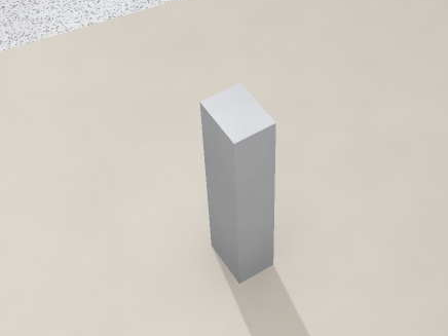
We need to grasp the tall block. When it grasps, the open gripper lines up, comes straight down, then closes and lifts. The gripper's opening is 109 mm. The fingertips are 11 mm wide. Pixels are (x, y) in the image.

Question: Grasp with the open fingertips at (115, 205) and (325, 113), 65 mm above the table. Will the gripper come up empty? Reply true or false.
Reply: false
